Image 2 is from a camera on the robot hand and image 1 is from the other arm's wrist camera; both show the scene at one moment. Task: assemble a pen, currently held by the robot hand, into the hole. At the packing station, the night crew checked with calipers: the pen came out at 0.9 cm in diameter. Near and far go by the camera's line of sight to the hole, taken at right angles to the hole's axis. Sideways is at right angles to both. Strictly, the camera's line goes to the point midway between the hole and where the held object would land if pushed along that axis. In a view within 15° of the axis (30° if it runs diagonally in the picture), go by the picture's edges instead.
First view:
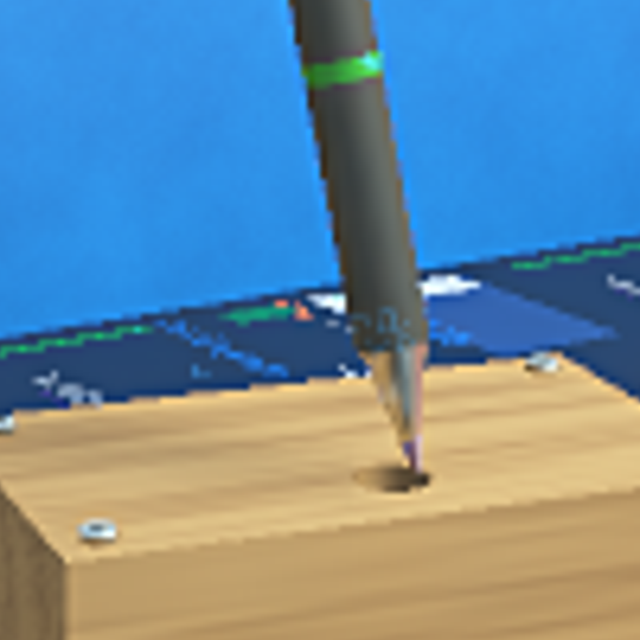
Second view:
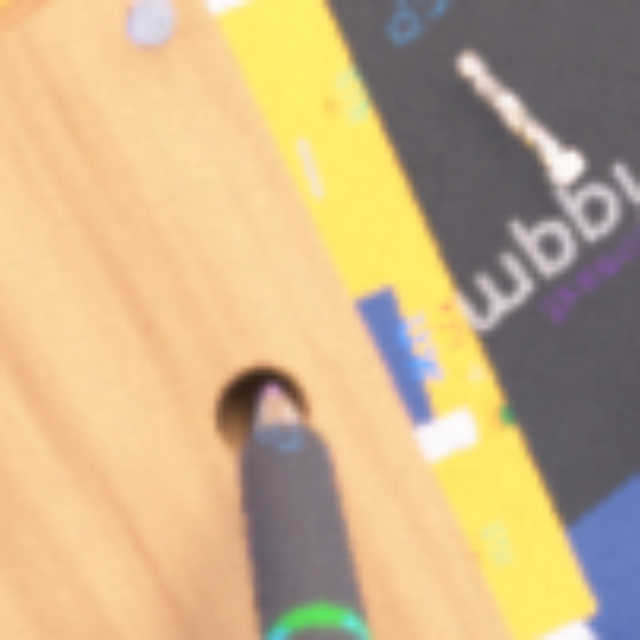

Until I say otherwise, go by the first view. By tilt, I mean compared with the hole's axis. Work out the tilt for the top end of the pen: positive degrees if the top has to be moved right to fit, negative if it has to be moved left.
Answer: +12°
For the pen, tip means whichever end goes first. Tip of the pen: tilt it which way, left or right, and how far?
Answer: 12° to the left
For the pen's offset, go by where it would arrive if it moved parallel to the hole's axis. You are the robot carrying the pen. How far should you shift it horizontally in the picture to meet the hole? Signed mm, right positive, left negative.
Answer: -2.8 mm
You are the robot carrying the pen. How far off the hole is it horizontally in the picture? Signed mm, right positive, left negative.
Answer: +2.8 mm
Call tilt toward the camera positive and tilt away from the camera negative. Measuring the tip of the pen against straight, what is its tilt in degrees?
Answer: +4°
